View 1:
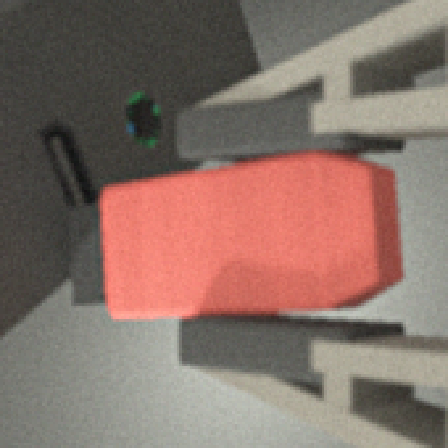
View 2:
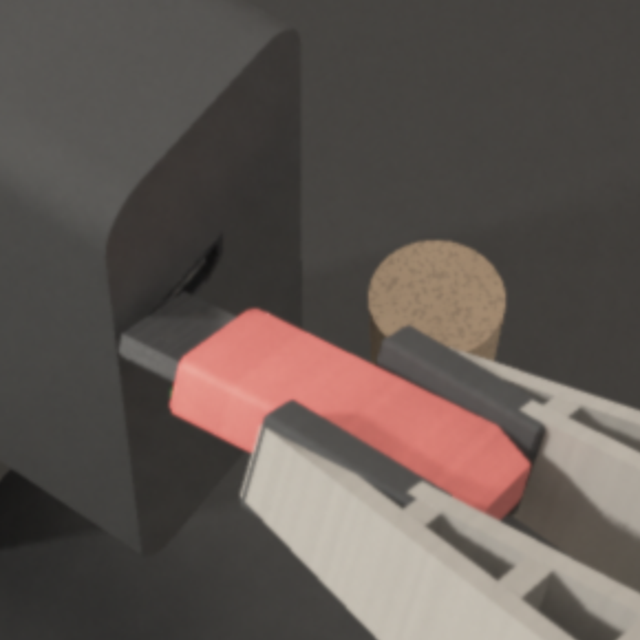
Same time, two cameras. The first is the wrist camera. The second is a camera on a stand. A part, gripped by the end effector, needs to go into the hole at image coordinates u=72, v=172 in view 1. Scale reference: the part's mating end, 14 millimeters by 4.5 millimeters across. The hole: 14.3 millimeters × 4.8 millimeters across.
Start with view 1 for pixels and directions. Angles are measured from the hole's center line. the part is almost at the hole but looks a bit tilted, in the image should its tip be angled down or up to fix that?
its tip should be angled up.
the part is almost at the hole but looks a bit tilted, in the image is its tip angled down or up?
its tip is angled down.
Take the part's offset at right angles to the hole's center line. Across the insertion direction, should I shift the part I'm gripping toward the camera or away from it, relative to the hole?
I should shift it away from the camera.
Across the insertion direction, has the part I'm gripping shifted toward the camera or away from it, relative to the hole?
It has shifted toward the camera.
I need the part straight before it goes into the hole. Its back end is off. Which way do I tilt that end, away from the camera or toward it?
Away from the camera.
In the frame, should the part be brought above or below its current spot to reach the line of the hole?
Above
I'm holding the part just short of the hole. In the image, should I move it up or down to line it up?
up
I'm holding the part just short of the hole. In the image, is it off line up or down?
down
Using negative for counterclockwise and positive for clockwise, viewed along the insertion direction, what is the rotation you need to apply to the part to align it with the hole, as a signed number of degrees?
-29°
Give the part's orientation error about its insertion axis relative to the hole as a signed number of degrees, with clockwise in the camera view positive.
29°
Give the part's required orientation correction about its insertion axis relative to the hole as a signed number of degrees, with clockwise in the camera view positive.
-29°
